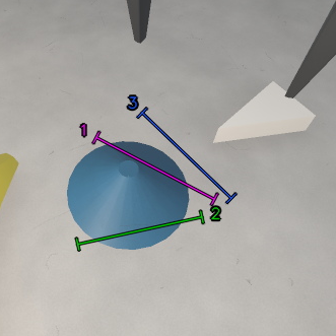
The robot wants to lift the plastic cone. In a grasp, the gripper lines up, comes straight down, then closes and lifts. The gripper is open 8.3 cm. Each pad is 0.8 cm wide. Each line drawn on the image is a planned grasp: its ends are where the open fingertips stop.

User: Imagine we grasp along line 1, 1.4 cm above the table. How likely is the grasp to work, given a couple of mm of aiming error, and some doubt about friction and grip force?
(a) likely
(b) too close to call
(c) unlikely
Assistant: c
